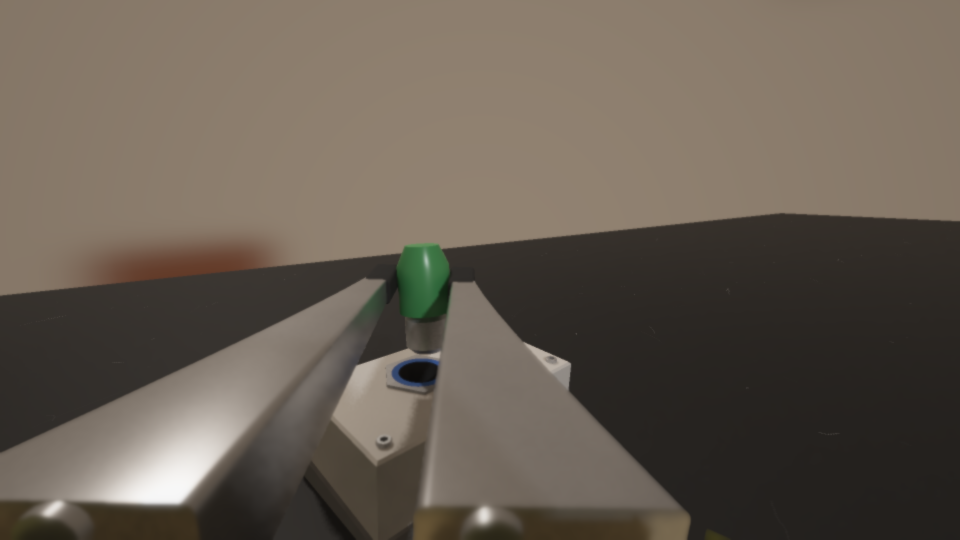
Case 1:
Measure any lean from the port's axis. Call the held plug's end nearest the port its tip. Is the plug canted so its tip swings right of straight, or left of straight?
Right
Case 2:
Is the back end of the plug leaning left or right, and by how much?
Left, 4°
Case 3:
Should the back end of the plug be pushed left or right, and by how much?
Right, 4°
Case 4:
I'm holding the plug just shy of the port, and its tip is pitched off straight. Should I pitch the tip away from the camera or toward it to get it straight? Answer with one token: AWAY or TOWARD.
AWAY
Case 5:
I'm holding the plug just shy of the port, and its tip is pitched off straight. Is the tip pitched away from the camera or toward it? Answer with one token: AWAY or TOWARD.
TOWARD
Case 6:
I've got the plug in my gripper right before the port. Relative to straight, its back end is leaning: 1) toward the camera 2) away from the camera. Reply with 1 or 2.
2
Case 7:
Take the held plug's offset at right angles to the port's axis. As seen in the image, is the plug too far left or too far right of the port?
Too far right
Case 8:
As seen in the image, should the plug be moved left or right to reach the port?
Left
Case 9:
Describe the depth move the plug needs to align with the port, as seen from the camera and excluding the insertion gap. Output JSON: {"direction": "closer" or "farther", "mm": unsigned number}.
{"direction": "closer", "mm": 2.2}
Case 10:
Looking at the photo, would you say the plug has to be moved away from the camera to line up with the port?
No
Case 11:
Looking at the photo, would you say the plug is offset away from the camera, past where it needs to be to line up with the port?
Yes
